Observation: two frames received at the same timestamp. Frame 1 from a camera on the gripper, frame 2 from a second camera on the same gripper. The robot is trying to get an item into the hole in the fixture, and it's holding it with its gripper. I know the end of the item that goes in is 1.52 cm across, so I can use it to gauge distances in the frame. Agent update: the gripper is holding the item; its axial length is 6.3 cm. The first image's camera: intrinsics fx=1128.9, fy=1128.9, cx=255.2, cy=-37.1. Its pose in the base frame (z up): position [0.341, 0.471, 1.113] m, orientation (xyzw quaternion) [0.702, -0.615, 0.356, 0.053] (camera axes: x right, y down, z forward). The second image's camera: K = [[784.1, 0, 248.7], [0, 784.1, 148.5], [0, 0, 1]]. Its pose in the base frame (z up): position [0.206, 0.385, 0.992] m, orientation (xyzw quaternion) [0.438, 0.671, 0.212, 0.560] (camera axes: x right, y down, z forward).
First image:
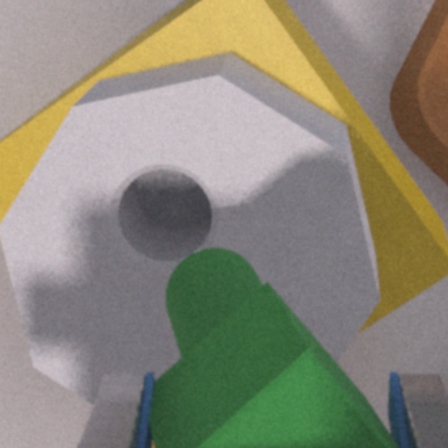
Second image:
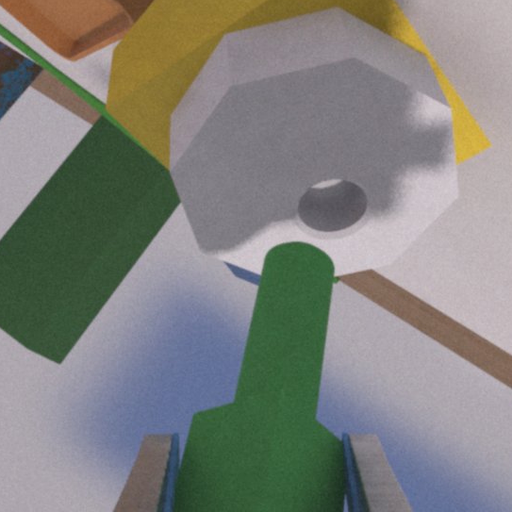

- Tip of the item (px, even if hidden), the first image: (211, 291)
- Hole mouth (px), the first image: (163, 217)
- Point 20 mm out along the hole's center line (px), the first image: (145, 258)
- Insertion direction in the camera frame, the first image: [0.07, -0.10, 0.99]
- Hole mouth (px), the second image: (333, 210)
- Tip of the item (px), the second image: (300, 258)
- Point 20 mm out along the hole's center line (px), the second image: (347, 271)
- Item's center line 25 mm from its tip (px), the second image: (283, 358)
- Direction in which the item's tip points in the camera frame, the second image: [0.18, -0.66, 0.73]
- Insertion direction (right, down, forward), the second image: [-0.07, -0.61, 0.79]
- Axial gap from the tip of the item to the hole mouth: 20.3 mm
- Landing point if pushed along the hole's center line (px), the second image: (289, 196)
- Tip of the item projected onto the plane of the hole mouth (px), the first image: (223, 246)

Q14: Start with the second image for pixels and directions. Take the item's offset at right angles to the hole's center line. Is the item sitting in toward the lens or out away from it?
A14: in

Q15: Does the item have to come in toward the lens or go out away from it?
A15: out

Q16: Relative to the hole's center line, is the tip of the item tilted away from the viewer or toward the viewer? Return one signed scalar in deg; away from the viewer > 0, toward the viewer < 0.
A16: -1

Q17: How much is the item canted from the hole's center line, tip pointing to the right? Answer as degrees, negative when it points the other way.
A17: 15

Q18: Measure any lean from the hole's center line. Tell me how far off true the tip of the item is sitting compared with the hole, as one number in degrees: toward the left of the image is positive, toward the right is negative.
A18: -15°
